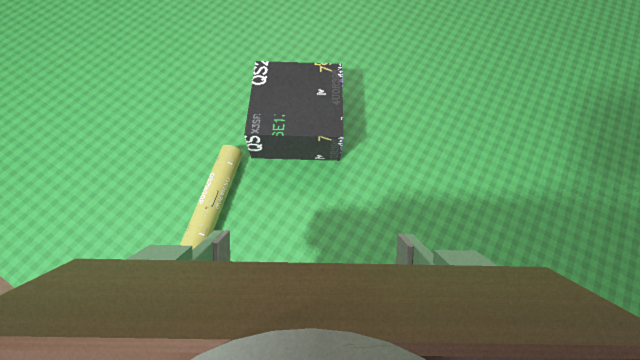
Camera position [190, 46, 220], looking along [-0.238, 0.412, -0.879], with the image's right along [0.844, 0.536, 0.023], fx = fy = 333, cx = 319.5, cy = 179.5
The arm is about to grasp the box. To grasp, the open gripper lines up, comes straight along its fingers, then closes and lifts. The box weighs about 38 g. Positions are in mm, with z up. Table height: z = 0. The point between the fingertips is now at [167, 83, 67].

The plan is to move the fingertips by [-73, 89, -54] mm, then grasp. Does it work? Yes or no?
Yes

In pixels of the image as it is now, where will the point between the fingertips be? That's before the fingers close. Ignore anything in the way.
[296, 127]

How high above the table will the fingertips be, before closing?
13 mm

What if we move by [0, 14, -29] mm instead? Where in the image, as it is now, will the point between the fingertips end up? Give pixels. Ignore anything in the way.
[326, 247]

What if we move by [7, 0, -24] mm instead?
[325, 274]
